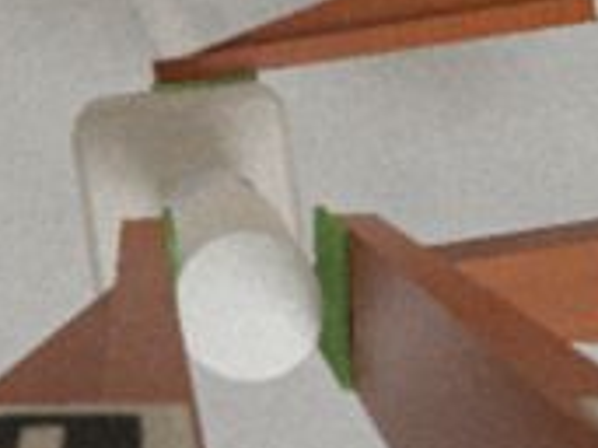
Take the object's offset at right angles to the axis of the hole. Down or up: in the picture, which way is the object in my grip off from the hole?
up
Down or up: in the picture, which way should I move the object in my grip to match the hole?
down
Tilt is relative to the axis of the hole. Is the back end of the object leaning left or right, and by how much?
Left, 2°
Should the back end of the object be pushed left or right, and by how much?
Right, 2°
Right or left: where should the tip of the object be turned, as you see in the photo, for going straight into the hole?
left
